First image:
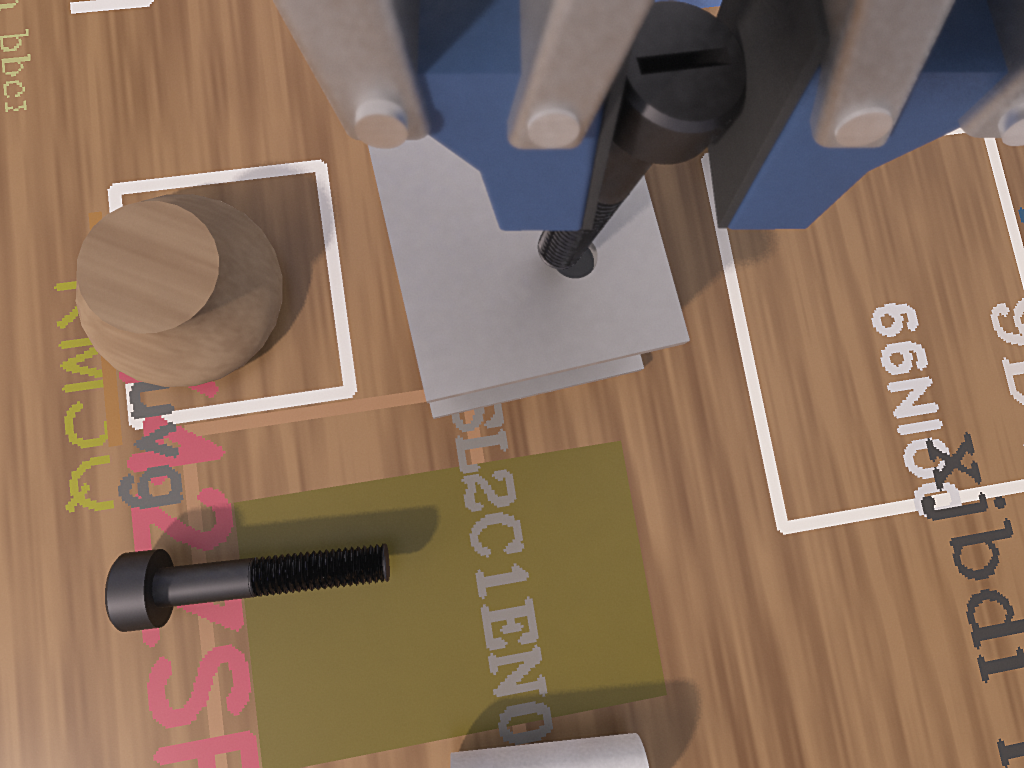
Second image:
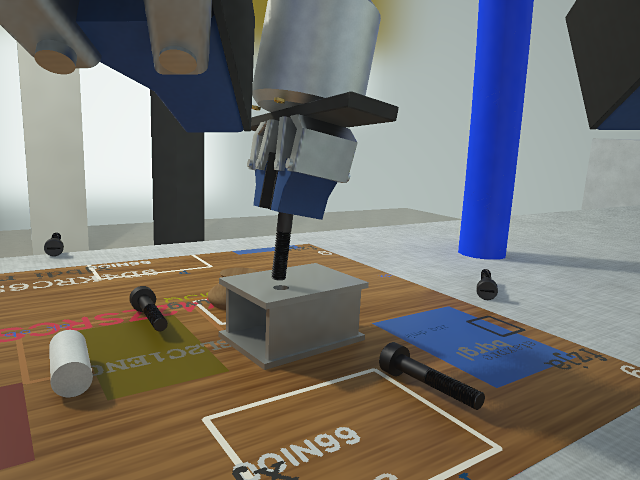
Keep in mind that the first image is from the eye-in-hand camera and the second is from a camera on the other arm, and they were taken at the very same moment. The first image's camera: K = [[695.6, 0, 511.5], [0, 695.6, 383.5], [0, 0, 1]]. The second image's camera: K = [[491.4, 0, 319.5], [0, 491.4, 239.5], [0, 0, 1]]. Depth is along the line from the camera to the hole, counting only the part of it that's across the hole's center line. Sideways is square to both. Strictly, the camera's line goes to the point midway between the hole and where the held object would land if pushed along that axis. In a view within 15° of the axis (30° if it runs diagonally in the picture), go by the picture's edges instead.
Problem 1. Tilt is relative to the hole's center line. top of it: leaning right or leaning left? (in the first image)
right
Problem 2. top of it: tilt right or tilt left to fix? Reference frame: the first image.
left
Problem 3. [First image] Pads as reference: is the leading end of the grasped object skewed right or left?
left
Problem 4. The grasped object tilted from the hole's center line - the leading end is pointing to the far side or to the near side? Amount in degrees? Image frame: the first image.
5° to the near side
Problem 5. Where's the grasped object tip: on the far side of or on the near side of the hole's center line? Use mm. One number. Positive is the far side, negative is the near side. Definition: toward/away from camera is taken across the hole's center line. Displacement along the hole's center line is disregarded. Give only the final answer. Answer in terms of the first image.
-1.7
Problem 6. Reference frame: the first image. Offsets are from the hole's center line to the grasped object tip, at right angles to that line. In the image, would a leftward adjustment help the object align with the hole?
No
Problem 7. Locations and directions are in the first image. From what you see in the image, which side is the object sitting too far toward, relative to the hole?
The left
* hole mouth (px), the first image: x=574, y=255
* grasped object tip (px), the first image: x=558, y=249
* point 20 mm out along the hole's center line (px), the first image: x=596, y=214
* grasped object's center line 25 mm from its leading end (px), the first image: x=602, y=183
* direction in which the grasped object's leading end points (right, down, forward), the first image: [-0.18, 0.18, 0.97]
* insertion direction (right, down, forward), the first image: [-0.08, 0.14, 0.99]
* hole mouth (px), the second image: x=280, y=287
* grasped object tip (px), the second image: x=278, y=277
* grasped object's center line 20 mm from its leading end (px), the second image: x=282, y=242
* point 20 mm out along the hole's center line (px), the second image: x=282, y=250
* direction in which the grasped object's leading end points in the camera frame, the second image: [-0.13, 0.95, 0.28]
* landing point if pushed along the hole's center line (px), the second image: x=278, y=285
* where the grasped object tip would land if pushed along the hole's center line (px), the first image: x=555, y=256
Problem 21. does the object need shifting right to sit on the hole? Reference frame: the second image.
yes
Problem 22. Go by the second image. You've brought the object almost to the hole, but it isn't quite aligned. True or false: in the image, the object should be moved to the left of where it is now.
False
